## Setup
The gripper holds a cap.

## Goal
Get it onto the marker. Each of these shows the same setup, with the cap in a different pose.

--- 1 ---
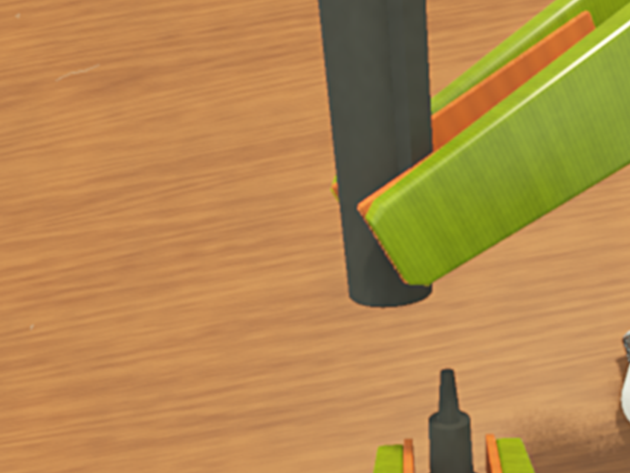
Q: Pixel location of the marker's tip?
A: (447, 371)

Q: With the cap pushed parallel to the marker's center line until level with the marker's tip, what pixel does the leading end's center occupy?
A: (397, 373)

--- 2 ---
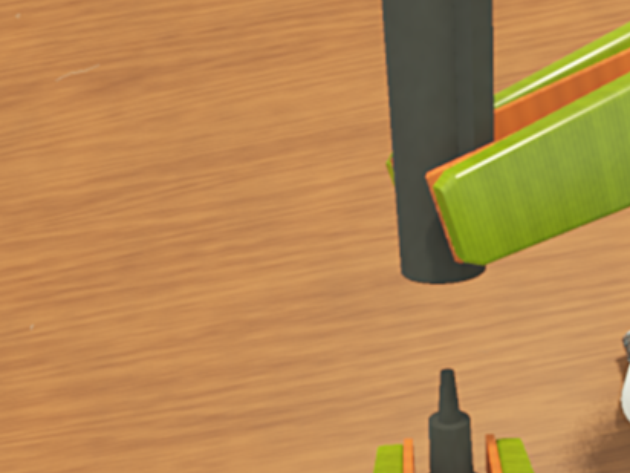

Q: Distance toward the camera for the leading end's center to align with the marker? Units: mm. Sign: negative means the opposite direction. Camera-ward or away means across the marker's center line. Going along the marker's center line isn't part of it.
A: 0.0

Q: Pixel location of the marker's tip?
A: (447, 371)

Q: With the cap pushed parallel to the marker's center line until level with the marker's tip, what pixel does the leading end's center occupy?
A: (447, 371)

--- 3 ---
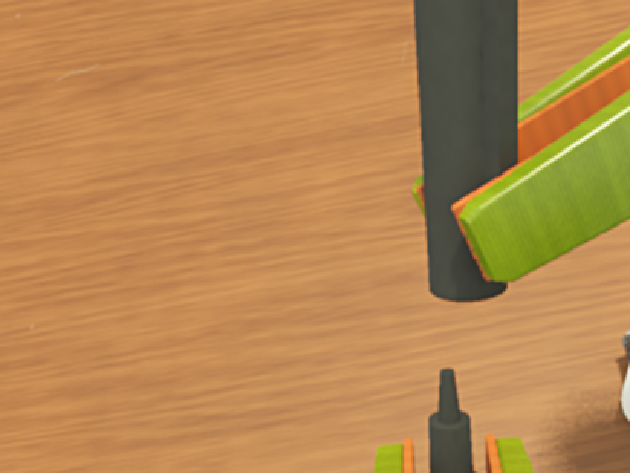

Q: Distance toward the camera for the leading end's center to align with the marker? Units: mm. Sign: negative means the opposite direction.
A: 7.1

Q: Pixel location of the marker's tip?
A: (447, 371)

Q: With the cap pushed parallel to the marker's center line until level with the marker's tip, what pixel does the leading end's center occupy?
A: (469, 350)

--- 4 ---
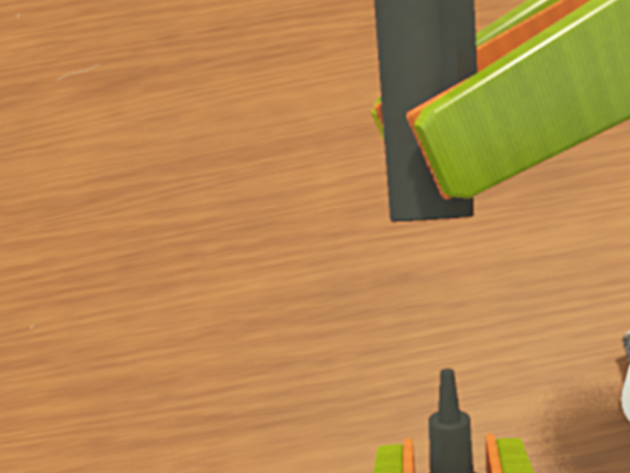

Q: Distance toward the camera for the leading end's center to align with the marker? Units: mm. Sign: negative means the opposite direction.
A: 3.8

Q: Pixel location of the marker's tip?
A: (447, 371)

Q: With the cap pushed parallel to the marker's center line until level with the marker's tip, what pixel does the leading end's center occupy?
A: (439, 360)

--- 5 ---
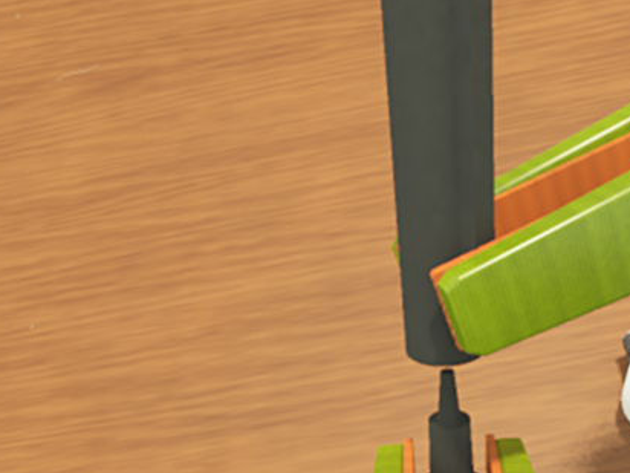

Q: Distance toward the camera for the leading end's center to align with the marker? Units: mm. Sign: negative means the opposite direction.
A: 0.0

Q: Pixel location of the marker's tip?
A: (447, 371)

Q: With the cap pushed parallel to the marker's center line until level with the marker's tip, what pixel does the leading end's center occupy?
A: (447, 371)

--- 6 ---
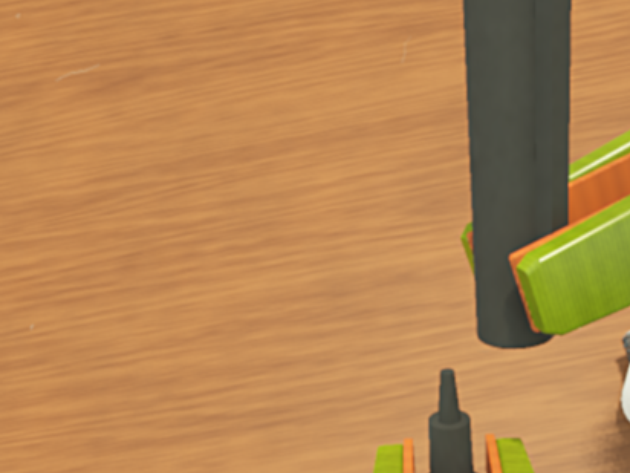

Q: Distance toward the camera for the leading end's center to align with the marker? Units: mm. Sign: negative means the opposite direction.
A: 5.5

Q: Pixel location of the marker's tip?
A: (447, 371)

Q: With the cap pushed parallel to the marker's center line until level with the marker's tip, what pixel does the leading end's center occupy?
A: (515, 353)

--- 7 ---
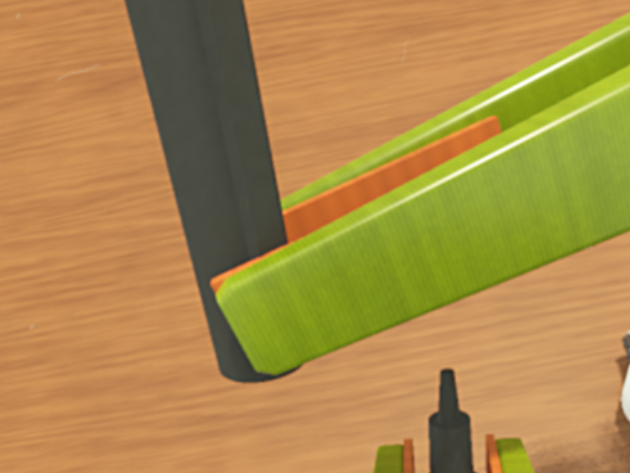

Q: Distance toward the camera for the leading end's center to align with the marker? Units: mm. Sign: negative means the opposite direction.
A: -5.5

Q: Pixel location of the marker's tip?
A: (447, 371)

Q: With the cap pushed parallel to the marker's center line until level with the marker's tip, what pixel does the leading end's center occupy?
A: (272, 407)

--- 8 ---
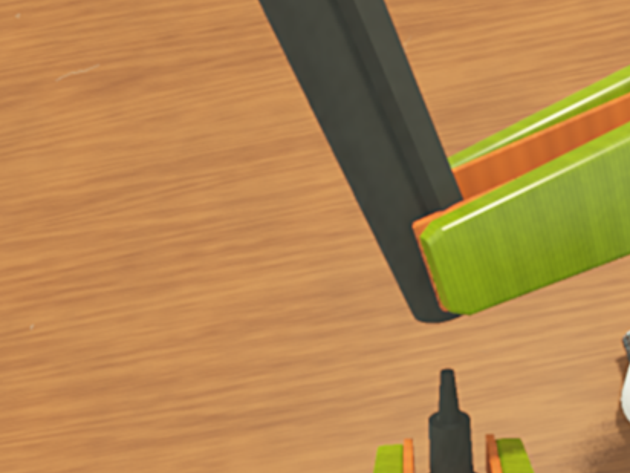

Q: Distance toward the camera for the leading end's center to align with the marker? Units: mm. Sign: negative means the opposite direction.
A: -1.6

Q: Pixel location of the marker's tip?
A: (447, 371)

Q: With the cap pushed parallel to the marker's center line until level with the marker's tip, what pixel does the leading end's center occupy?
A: (455, 375)
